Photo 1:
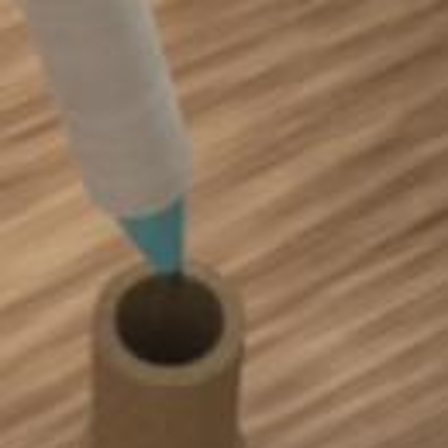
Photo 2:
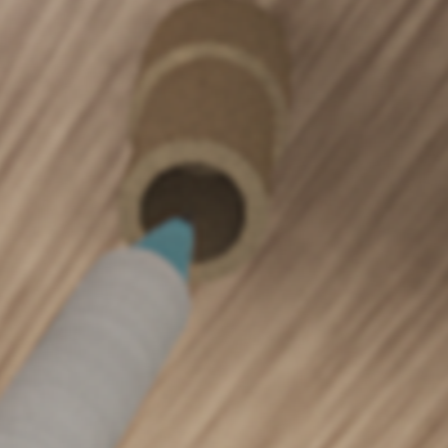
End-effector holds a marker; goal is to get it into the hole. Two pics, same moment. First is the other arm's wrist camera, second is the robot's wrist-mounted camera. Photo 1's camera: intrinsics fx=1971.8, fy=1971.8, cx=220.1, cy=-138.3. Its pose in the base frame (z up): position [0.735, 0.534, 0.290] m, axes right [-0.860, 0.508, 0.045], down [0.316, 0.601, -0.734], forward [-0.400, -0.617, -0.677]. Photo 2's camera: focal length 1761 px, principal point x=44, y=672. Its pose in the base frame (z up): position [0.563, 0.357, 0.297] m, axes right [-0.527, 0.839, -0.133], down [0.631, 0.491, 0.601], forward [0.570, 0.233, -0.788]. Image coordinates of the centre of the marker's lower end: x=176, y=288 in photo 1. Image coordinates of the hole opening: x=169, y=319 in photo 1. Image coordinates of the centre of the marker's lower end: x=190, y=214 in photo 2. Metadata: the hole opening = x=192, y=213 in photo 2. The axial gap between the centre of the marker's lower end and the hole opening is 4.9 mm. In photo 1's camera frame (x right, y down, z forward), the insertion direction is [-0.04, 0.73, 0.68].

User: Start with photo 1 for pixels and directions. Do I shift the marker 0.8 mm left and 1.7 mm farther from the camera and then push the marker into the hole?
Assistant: No. That move goes the wrong way. Tilt the marker's back end 13.0° right, pivoting on its leading end. Move the marker 0.8 mm left and 1.7 mm closer to the camera. Then guide it straight in.
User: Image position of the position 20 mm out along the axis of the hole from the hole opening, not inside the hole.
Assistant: x=173, y=230
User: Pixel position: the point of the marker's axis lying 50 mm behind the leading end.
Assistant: x=95, y=35
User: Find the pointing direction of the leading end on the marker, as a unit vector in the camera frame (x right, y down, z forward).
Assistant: [0.18, 0.74, 0.64]
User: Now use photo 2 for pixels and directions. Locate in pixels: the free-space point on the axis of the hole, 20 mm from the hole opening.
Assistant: x=182, y=274
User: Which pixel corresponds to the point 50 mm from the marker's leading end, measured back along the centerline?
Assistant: x=69, y=404
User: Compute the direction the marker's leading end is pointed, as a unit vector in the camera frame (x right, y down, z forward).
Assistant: [0.34, -0.63, 0.70]
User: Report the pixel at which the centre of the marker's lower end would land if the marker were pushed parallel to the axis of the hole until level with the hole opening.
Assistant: x=192, y=201
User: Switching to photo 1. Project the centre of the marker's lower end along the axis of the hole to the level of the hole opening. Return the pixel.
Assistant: x=175, y=308
